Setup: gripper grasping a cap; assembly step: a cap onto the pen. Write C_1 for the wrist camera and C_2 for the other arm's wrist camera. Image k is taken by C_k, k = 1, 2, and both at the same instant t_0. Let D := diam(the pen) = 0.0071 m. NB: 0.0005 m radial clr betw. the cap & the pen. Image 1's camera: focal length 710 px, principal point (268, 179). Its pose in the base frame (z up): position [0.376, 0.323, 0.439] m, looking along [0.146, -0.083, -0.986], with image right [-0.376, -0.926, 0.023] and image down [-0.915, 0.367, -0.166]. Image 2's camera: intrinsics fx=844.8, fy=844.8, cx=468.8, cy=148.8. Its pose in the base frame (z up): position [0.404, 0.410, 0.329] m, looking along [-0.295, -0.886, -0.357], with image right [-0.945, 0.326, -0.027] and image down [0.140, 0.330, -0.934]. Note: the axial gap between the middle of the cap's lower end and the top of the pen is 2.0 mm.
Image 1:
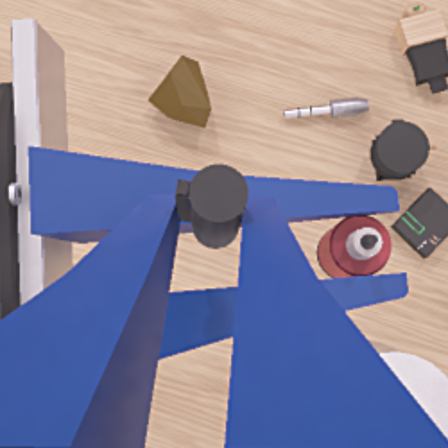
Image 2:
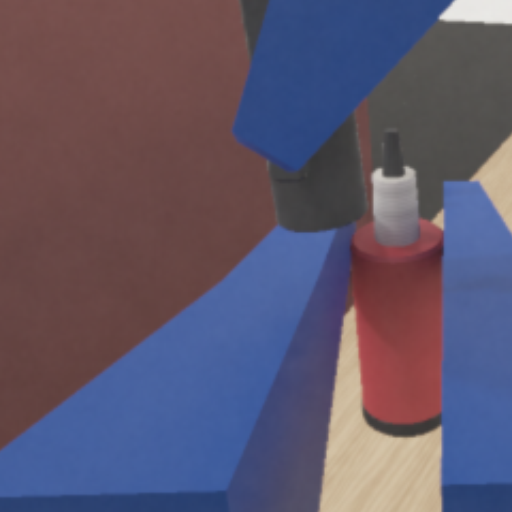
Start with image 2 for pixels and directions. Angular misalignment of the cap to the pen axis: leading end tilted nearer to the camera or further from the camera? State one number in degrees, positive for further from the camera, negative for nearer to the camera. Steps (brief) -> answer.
If it were straight, the cap would be seen about 65° from end-on
It's seen about 70° from end-on
Its rear end leans 70 - 65 = 5° further from the camera, so its leading end points nearer to the camera
=> -5

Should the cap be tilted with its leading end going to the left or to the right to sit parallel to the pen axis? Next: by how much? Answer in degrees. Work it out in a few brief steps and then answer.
Leading end at (323, 215)
10 mm back along its center line: (309, 128)
If it were straight, that would be at (315, 129)
The difference has a component of 5.7 px to the left
At about 9.6 px/mm, that's 5.7 / 9.6 = 0.6 mm
Its rear end leans asin(0.6 / 10) = 3° that way, so its leading end points to the right
=> left, 3°

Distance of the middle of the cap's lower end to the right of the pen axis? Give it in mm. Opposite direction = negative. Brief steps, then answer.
Leading end at (323, 215), pen at (391, 130)
Gap along the axis ≈ 2.0 mm
Pushed straight on, it lands at (324, 232)
Its miss has a component of 72.3 px to the left
Scale that way ≈ 7.83 px/mm
Offset = 72.3 / 7.83 = 9.2 mm
=> -9.2

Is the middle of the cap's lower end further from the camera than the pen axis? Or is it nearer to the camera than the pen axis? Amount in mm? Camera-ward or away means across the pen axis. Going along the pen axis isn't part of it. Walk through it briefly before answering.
Leading end at (323, 215), pen at (391, 130)
Gap along the axis ≈ 2.0 mm
Pushed straight on, it lands at (324, 232)
Its miss has a component of 94.9 px nearer to the camera
Scale that way ≈ 2.94 px/mm
Offset = 94.9 / 2.94 = 32.3 mm
=> nearer, 32.3 mm
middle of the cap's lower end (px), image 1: (215, 225)
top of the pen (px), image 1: (373, 239)
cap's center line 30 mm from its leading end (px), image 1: (218, 195)
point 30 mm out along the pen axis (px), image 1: (402, 225)
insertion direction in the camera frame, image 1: [-0.02, 0.16, 0.99]
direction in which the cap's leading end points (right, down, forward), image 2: [0.09, 0.95, 0.29]
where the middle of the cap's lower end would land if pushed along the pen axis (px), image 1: (216, 226)

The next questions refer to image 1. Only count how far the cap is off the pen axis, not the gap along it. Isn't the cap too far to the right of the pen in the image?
No
